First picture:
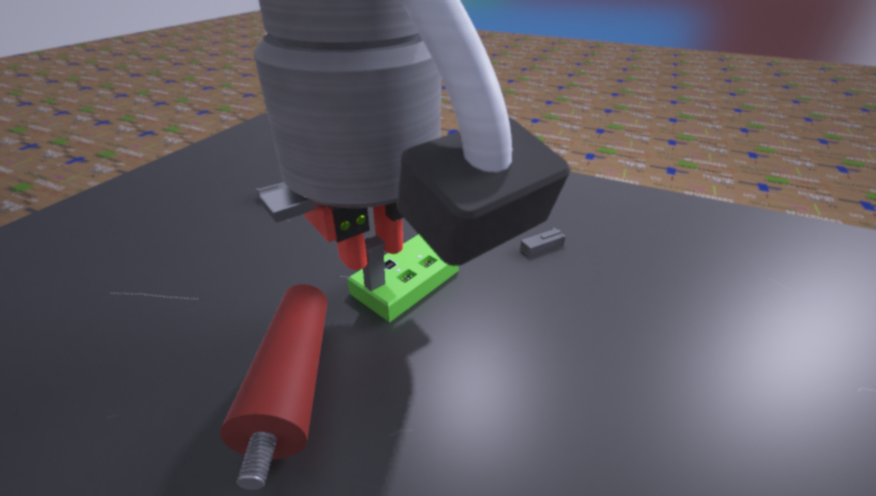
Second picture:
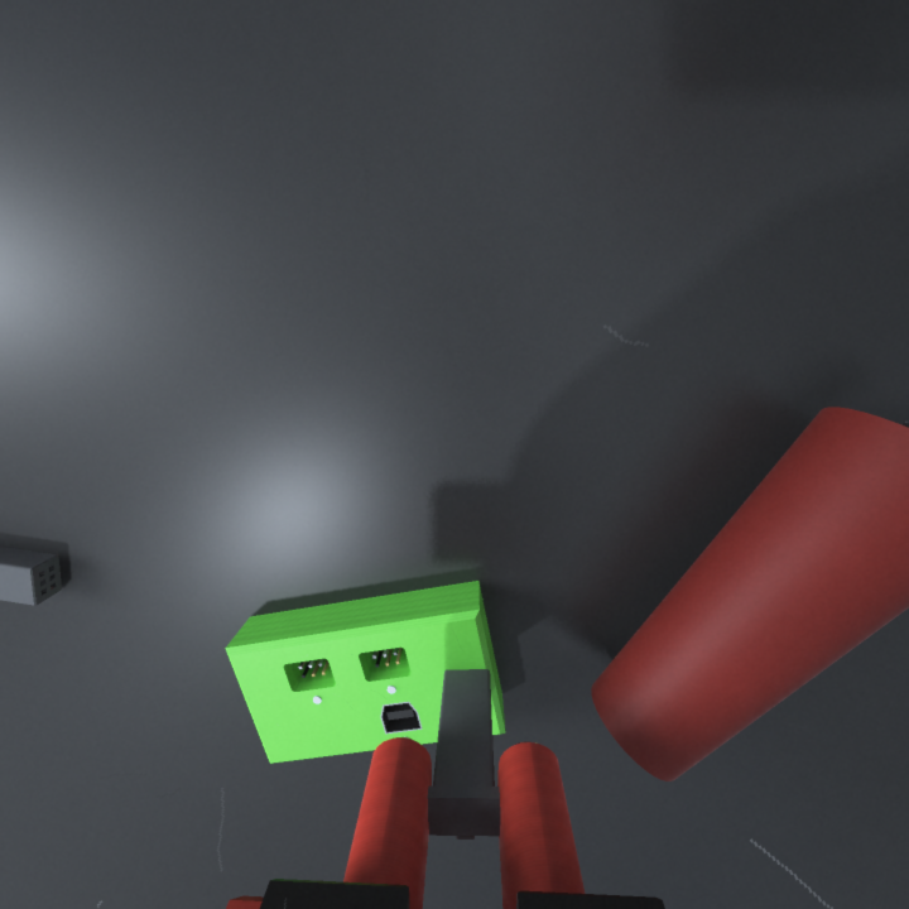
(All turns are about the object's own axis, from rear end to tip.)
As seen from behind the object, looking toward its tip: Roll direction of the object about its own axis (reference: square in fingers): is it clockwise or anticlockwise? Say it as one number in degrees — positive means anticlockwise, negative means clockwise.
3

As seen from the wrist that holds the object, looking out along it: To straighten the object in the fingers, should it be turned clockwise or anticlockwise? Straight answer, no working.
Clockwise
